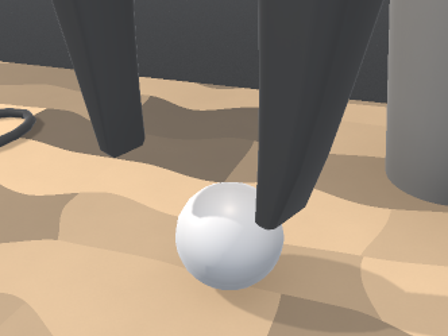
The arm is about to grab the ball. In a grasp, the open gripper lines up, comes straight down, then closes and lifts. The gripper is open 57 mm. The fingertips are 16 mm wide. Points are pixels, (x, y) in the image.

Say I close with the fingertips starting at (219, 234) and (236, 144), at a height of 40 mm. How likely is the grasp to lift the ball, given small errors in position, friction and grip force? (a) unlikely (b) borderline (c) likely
a
